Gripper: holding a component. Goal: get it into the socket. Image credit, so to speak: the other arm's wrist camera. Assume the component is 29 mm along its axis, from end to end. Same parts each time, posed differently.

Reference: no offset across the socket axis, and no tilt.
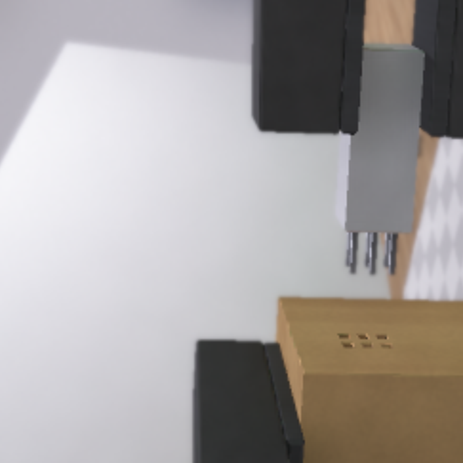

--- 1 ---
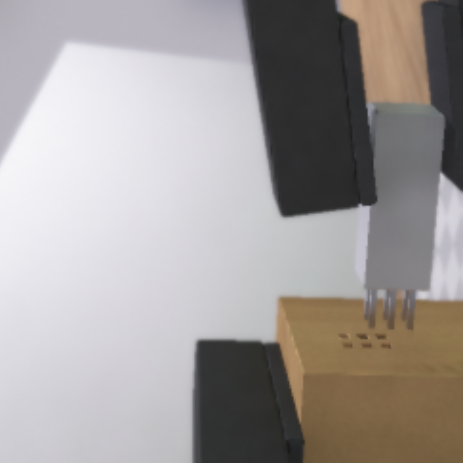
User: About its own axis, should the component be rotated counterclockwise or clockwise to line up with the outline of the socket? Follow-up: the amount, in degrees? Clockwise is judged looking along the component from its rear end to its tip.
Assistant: 1° counterclockwise
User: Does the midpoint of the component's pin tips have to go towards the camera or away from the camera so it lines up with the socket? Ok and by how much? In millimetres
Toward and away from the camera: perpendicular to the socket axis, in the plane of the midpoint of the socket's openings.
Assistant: 3 mm towards
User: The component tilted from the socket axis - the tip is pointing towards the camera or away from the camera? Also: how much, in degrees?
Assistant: 2° away
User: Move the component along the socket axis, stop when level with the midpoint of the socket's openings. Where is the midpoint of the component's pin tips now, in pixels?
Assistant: (387, 335)
